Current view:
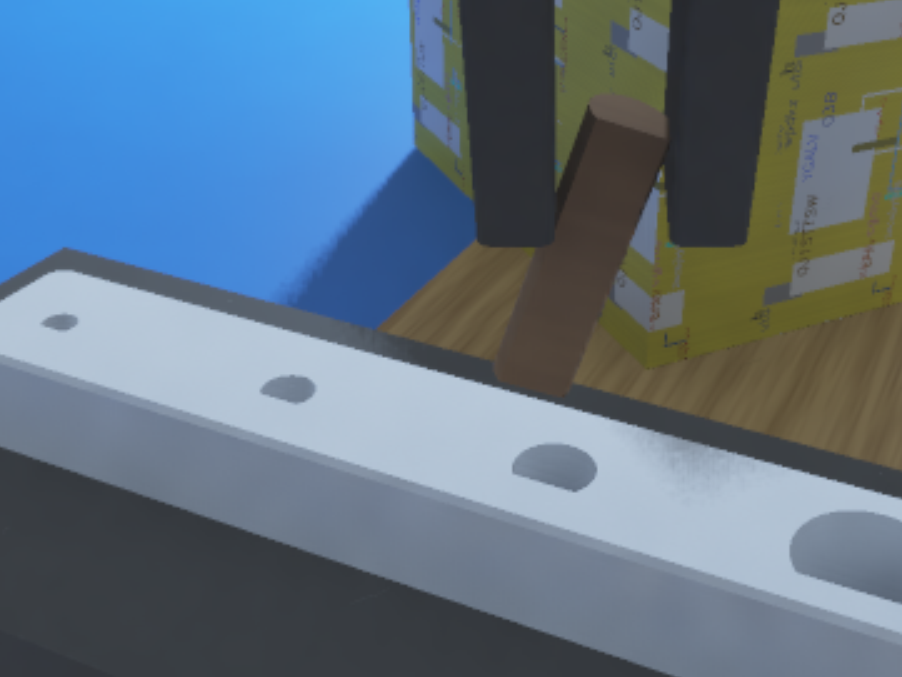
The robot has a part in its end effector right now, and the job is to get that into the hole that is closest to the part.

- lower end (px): (531,375)
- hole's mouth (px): (554,468)
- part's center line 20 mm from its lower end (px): (579,253)
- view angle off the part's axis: 54°
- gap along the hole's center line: 18.4 mm
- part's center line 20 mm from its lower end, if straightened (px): (534,240)
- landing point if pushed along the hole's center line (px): (530,485)
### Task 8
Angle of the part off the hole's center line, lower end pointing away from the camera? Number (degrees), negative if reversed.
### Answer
4
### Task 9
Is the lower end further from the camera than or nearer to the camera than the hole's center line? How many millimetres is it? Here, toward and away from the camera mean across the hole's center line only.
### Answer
4.1 mm nearer
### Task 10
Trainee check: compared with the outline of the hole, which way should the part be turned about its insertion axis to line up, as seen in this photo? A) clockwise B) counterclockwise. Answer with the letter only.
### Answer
A
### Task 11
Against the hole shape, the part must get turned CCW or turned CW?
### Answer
CW
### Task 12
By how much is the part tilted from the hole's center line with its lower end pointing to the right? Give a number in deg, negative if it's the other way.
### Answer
-16
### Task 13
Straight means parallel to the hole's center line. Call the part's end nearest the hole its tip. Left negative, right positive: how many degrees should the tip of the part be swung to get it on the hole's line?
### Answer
16°
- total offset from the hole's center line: 5.4 mm
